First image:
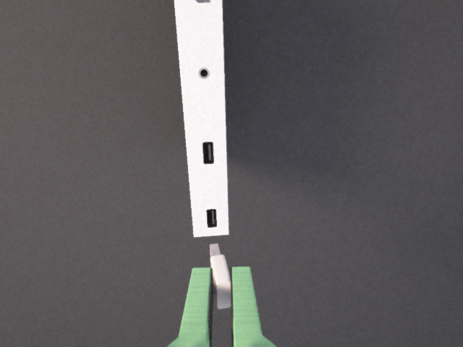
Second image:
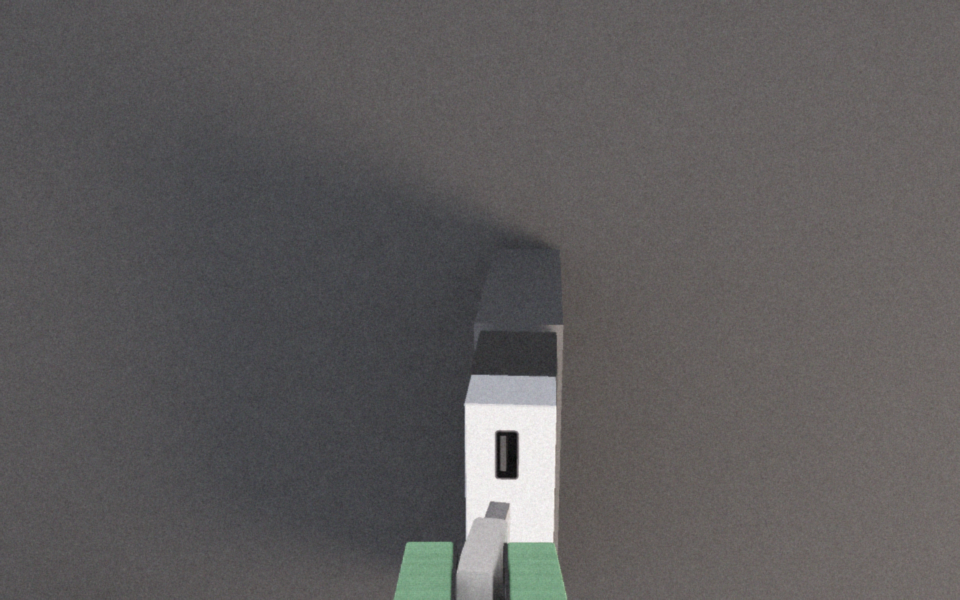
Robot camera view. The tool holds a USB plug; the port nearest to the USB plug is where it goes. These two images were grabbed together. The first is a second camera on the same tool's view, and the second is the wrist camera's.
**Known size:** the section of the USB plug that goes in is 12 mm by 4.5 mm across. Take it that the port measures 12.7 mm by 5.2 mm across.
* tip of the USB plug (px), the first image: [214, 252]
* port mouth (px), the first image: [211, 218]
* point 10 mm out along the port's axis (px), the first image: [212, 227]
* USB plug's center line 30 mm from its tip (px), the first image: [223, 295]
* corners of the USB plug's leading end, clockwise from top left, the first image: [209, 244], [218, 243], [218, 260], [210, 261]
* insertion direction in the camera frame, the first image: [-0.10, -0.44, 0.89]
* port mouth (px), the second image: [506, 455]
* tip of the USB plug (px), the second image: [499, 526]
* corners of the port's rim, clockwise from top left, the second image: [496, 431], [517, 432], [517, 478], [496, 477]
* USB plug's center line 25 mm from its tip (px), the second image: [479, 595]
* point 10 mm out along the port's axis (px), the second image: [504, 474]
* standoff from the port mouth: 32.8 mm
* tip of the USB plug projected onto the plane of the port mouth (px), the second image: [507, 455]
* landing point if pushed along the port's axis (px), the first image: [211, 218]

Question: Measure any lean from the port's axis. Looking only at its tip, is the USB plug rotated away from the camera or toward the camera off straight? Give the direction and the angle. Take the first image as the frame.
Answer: Toward the camera, 2°

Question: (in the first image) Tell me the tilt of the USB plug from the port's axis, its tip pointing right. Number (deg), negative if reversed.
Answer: -5
